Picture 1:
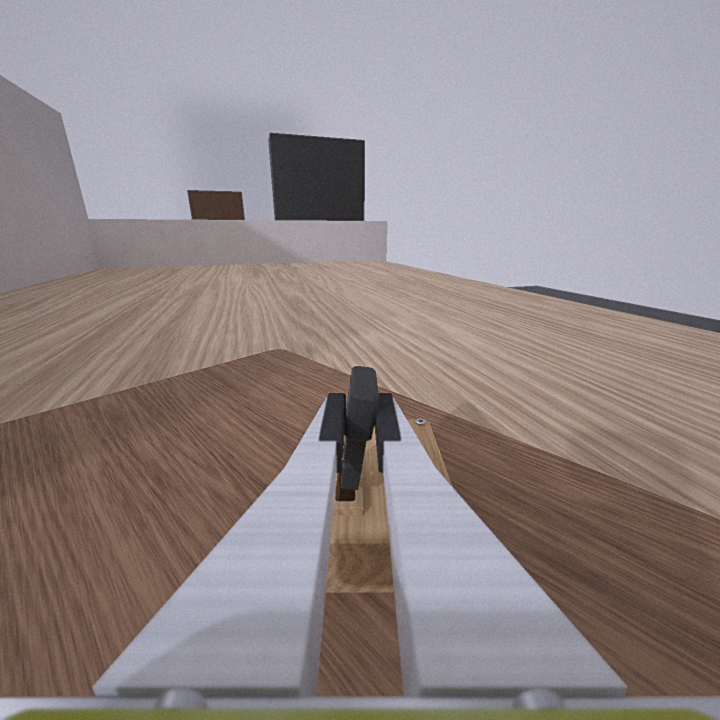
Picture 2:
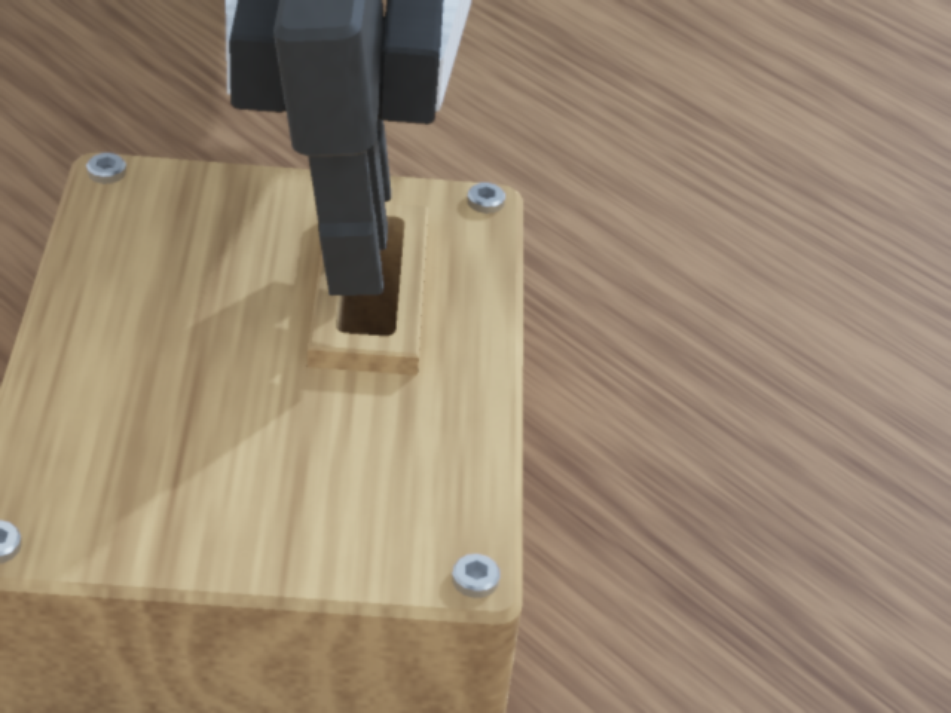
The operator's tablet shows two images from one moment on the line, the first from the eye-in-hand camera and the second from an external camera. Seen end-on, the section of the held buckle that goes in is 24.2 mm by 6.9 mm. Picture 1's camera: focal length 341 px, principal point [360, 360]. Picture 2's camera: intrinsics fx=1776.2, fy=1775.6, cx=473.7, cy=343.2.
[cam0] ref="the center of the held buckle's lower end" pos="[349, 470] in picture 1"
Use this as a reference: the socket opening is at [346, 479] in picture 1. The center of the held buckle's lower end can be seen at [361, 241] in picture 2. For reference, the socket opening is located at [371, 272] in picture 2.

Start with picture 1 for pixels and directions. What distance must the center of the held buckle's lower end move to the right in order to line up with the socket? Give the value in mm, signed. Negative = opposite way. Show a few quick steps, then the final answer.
Tip at [349, 470], socket at [346, 479]
Gap along the axis ≈ 4.7 mm
Pushed straight in, it lands at [350, 479]
Its miss has a component of 3.8 px to the right
Scale that way ≈ 2.41 px/mm
Offset = 3.8 / 2.41 = 1.6 mm
=> -1.6
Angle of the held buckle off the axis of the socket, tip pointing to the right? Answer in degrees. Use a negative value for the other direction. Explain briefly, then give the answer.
Tip at [349, 470]
30 mm back along its center line: [360, 406]
If it were straight, that would be at [349, 405]
The difference has a component of 11.3 px to the right
At about 2.64 px/mm, that's 11.3 / 2.64 = 4.3 mm
Its upper end leans asin(4.3 / 30) = 8° that way, so its tip points to the left
=> -8
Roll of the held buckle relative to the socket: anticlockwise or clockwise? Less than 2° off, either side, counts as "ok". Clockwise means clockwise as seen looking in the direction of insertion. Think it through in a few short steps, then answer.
Across its tip, its midline runs from [341, 469] to [358, 471]
Matched to the socket, that would run from [341, 469] to [358, 471]
So it's rolled about 0°
=> ok
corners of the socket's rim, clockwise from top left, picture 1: [338, 459], [356, 459], [355, 501], [334, 501]
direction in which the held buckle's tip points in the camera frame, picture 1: [-0.14, 0.93, 0.35]
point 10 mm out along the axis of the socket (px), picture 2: [374, 213]
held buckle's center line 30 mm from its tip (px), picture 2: [335, 47]
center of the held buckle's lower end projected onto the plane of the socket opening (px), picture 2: [359, 269]
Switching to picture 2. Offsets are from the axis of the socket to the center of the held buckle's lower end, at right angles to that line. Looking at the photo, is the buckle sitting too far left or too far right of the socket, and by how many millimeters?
Too far left, 1.6 mm
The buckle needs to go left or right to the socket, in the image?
Right
